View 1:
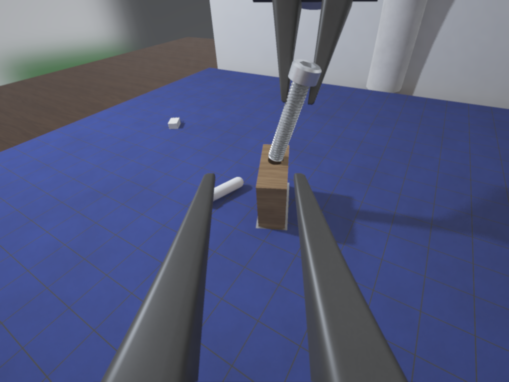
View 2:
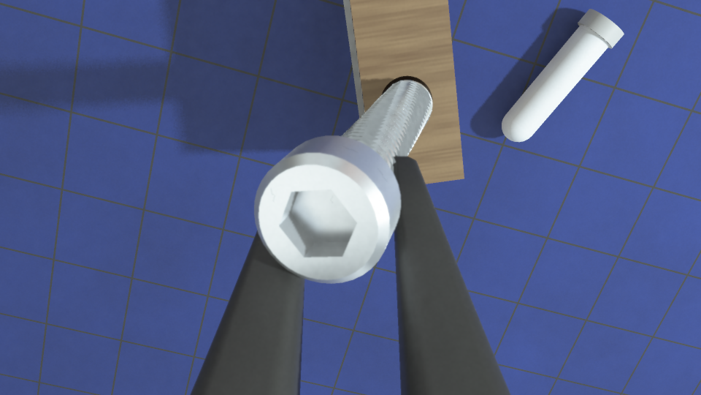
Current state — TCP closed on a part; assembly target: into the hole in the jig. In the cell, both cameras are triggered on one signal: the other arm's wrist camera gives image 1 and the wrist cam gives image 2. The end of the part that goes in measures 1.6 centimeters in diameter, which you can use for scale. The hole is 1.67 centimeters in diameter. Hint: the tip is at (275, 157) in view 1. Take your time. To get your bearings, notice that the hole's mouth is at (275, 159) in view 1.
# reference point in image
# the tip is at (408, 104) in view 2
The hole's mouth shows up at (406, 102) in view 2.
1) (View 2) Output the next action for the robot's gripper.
Swing the part's rear end 14.7 degrees right and 5.3 degrees up in the image, pivoting on its tip. Then guide it straight in.
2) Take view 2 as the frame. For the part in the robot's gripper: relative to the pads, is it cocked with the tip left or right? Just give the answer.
Right
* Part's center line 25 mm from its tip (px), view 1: (282, 137)
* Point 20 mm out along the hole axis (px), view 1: (275, 144)
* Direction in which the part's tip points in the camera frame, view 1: [-0.22, 0.70, 0.68]
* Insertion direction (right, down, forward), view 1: [0.05, 0.70, 0.71]
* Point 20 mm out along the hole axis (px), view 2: (412, 111)
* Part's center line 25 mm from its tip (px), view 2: (393, 124)
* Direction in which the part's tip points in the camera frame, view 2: [0.25, -0.36, 0.90]
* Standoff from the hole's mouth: 3 mm
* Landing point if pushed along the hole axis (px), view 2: (407, 103)
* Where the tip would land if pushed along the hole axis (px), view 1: (275, 159)
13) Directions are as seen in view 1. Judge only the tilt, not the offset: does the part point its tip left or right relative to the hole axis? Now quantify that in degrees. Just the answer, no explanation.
15.5 degrees left
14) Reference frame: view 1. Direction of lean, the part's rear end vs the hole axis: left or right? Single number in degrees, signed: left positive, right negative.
-15.5
